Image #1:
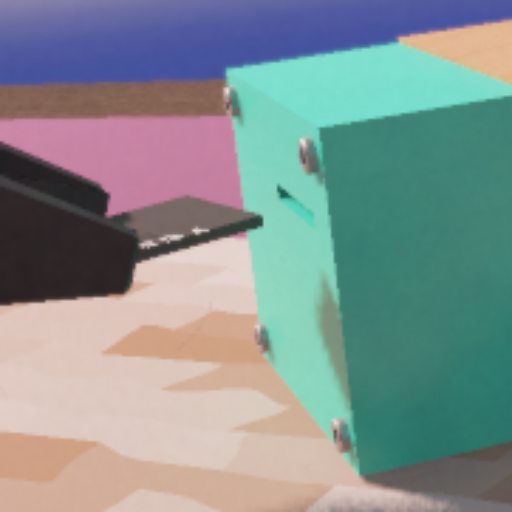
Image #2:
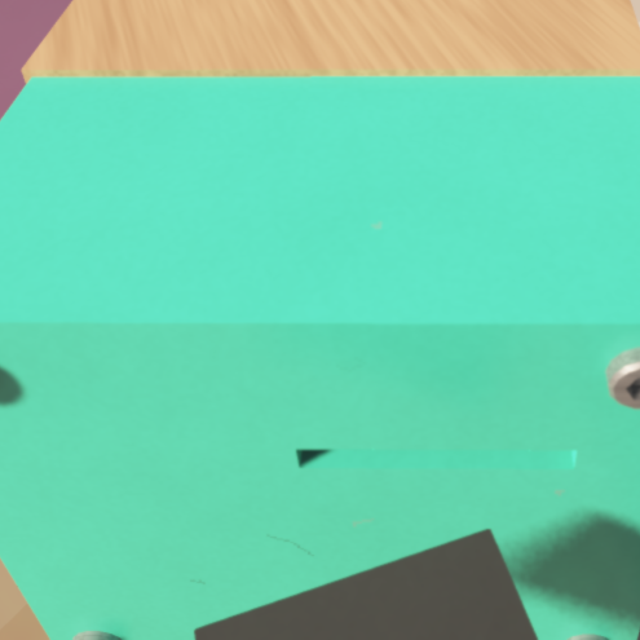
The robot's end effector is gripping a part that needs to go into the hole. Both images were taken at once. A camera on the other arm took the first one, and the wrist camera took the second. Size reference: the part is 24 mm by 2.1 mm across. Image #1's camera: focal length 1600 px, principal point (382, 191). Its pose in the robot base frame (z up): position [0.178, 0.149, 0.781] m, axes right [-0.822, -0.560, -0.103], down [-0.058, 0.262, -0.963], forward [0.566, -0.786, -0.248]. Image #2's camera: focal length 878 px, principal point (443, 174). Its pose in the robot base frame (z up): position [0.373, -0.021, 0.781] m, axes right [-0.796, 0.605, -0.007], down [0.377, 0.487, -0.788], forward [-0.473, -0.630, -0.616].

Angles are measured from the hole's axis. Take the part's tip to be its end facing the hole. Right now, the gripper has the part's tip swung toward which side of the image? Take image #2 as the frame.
Left

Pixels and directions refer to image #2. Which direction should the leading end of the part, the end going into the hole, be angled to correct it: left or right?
right

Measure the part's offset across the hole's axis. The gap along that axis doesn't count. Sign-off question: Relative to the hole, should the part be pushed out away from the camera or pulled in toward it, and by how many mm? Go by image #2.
In toward the camera, 0.8 mm

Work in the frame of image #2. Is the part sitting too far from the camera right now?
Yes

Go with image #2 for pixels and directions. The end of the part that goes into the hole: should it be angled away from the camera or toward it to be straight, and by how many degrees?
Toward the camera, 2°

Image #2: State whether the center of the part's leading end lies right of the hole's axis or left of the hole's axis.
left

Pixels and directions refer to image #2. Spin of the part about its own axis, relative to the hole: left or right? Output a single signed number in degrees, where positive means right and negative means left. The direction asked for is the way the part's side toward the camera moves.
0
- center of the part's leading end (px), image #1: (225, 210)
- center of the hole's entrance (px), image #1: (295, 205)
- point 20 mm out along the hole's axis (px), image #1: (181, 226)
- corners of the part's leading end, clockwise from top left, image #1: (188, 195), (262, 214), (264, 226), (189, 206)
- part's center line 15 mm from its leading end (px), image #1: (150, 231)
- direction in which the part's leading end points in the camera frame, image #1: [0.78, -0.23, 0.58]
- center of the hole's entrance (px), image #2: (436, 459)
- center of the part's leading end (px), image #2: (349, 581)
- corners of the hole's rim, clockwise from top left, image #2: (295, 449), (576, 450), (574, 469), (299, 468)
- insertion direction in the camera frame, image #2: [0.01, -0.62, 0.79]
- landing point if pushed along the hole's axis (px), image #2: (360, 460)
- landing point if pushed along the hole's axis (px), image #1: (285, 199)

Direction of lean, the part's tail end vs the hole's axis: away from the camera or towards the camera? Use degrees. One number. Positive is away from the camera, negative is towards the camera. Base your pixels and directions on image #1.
-20
